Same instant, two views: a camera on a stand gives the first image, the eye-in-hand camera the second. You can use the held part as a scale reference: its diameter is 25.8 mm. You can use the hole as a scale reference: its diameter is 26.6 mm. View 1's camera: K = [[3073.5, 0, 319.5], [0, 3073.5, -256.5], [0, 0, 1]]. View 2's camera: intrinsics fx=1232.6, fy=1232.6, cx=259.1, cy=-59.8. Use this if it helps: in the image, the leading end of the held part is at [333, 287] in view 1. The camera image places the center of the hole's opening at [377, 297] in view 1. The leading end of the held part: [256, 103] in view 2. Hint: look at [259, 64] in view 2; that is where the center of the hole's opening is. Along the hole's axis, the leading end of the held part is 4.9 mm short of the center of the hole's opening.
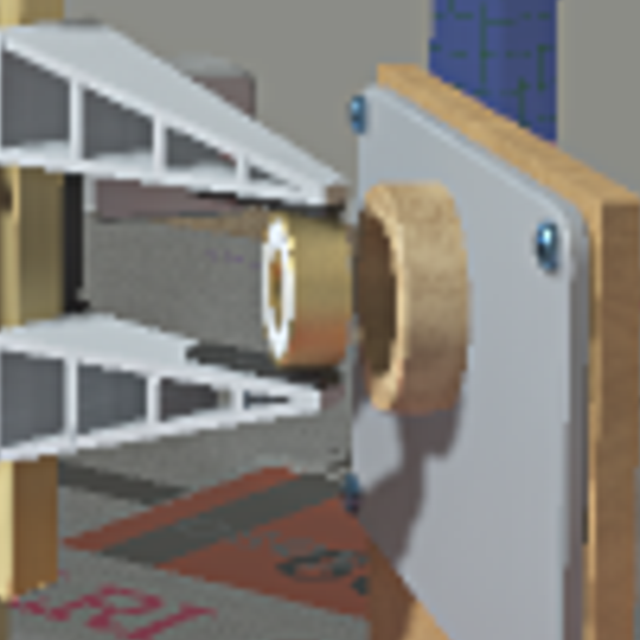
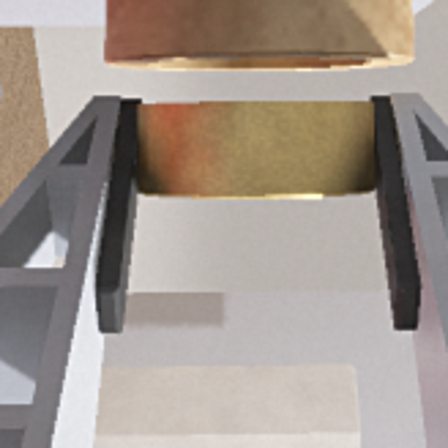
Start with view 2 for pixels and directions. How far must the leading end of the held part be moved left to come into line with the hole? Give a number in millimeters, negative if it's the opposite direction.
0

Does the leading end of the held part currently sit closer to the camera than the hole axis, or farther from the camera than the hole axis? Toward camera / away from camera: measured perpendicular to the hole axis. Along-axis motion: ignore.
Closer
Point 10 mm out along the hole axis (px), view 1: [317, 299]
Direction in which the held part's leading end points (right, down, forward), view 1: [0.98, 0.01, 0.21]
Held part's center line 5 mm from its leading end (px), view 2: [256, 149]
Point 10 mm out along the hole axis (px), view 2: [260, 149]
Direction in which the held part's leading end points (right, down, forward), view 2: [-0.01, -0.99, 0.15]
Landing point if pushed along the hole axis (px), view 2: [255, 59]
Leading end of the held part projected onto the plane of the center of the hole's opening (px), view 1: [362, 286]
